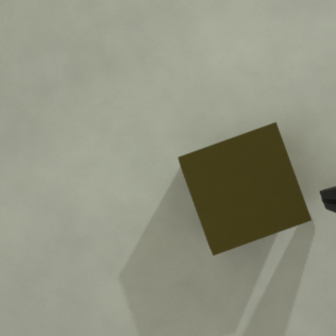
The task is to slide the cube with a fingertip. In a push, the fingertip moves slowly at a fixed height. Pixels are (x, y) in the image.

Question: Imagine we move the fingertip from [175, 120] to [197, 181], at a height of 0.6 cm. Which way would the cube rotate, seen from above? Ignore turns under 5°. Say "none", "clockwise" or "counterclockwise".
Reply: counterclockwise
